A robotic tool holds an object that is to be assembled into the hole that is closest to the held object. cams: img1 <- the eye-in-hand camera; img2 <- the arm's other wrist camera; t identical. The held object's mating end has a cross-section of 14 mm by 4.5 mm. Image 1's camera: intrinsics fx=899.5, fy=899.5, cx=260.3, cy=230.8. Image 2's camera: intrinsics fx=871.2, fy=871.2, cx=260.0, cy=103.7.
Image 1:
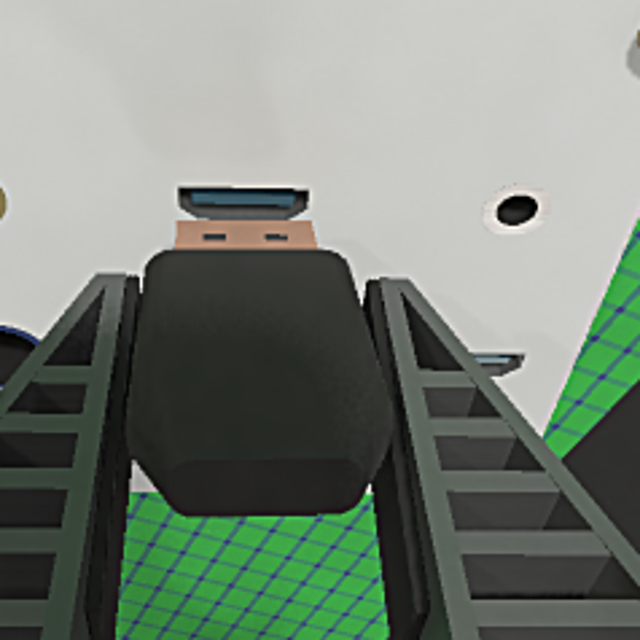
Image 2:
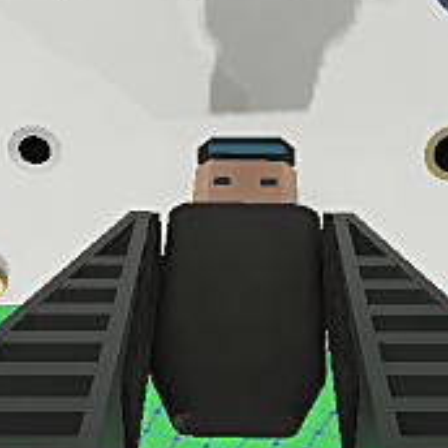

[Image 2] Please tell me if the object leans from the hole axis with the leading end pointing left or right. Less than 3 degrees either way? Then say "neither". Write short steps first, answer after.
Leading end at (246, 170)
30 mm back along its center line: (238, 362)
If it were straight, that would be at (246, 308)
The difference has a component of 8.7 px left
At about 9.08 px/mm, that's 8.7 / 9.08 = 1.0 mm
Its back end leans asin(1.0 / 30) = 2° that way, so its leading end points right
So: neither
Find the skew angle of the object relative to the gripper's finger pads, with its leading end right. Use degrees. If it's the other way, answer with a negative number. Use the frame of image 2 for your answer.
2
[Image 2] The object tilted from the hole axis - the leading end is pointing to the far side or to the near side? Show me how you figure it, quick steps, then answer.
Leading end at (246, 170)
30 mm back along its center line: (238, 362)
If it were straight, that would be at (246, 308)
The difference has a component of 61.1 px to the far side
At about 7.18 px/mm, that's 61.1 / 7.18 = 8.5 mm
Its back end leans asin(8.5 / 30) = 16° that way, so its leading end points to the near side
So: near side
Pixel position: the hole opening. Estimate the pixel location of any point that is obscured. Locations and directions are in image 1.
(243, 204)
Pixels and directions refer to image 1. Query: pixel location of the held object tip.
(243, 238)
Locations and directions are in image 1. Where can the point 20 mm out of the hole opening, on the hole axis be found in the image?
(243, 345)
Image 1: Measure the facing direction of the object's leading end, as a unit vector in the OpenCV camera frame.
[-0.06, -0.44, 0.89]
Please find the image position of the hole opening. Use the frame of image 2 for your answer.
(246, 151)
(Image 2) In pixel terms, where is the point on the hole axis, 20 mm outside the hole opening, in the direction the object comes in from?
(246, 228)
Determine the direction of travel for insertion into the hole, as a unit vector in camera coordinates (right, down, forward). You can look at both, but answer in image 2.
[-0.02, -0.43, 0.90]
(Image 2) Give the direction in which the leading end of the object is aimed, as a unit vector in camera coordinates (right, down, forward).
[0.02, -0.67, 0.75]
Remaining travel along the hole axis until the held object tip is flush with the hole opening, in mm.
5.5 mm
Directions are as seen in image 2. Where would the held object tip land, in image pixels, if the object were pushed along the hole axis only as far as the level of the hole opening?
(246, 151)
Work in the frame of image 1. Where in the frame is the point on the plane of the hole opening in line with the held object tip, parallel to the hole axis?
(243, 204)
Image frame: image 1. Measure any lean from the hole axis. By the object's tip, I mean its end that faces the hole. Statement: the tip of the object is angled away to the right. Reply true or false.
false
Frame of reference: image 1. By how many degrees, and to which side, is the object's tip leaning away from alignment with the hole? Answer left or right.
2 degrees, left
